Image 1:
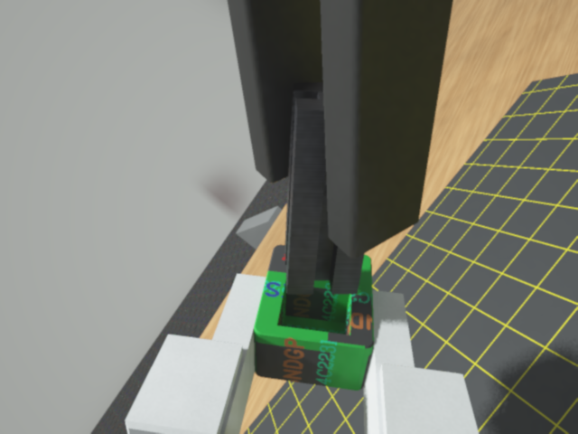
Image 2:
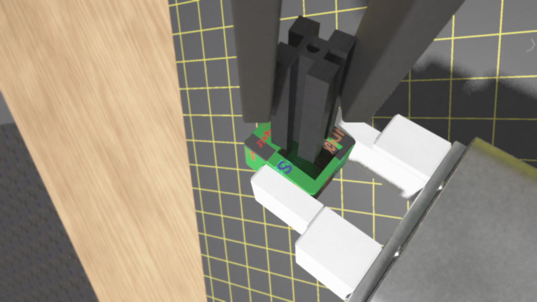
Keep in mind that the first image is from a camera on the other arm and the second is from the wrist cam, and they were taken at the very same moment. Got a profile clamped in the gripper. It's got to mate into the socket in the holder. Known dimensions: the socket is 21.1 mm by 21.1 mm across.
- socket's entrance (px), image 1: (316, 302)
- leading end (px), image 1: (318, 270)
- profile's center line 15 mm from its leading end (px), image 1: (323, 230)
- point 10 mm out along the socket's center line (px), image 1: (319, 279)
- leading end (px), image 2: (302, 134)
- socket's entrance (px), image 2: (309, 149)
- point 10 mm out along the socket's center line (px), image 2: (312, 139)
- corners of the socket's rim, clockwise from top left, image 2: (305, 120), (342, 146), (315, 180), (276, 152)
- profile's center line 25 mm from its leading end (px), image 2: (306, 101)
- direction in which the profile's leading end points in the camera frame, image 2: [0.02, 0.45, 0.89]
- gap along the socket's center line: 0.88 cm
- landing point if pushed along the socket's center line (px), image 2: (300, 143)
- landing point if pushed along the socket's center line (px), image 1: (316, 291)

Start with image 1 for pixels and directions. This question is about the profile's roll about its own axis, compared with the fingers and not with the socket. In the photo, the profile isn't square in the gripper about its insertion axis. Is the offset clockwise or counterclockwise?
Clockwise

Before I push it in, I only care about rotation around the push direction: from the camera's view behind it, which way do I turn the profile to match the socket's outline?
Clockwise

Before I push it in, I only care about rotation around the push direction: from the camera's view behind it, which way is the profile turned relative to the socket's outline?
Counterclockwise

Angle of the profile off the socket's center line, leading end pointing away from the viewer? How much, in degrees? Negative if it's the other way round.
-3

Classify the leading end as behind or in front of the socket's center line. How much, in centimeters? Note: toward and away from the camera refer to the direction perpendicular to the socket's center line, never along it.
behind, 0.48 cm

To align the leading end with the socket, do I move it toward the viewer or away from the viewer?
toward

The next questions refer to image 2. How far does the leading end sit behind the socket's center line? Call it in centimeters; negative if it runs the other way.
0.17

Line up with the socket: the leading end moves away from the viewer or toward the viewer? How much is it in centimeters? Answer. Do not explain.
toward, 0.17 cm
